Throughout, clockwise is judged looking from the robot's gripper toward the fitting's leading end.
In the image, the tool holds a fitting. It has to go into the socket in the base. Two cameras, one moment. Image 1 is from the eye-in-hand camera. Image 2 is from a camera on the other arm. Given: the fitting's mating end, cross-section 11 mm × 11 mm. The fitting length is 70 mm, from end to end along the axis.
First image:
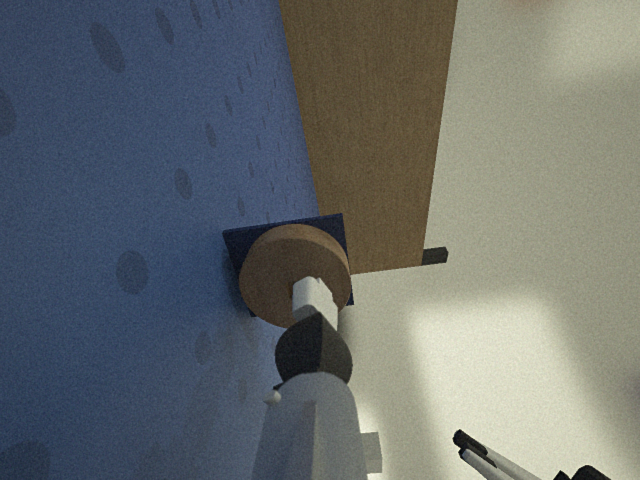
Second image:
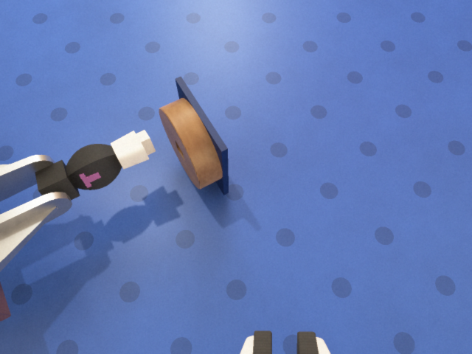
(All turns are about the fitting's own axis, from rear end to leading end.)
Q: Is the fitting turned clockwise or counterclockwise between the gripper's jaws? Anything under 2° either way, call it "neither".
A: Counterclockwise
